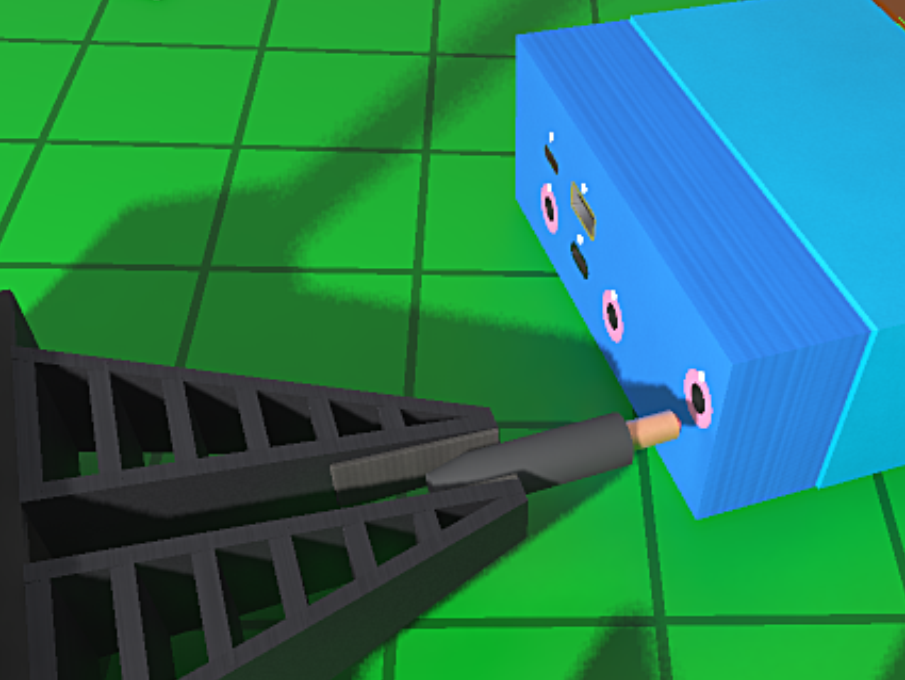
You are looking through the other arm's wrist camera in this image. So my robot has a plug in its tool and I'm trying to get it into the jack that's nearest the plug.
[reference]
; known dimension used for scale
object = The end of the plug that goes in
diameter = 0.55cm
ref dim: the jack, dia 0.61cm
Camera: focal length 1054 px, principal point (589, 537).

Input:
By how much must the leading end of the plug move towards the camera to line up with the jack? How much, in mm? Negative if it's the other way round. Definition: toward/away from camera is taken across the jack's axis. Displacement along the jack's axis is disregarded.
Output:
-2.7
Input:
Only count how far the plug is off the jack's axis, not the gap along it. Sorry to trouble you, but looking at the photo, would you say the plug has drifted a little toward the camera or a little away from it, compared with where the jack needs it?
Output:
toward
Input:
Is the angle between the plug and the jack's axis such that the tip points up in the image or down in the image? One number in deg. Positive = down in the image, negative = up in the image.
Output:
-1
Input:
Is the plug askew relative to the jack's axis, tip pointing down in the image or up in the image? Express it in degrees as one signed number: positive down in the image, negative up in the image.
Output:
-1
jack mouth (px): (698, 398)
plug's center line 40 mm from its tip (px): (469, 481)
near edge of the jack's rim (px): (704, 397)
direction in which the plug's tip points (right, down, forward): [0.92, -0.28, 0.29]
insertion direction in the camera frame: [0.93, -0.26, 0.27]
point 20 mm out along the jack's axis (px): (599, 423)
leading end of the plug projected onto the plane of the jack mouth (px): (707, 415)
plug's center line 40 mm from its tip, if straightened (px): (467, 476)
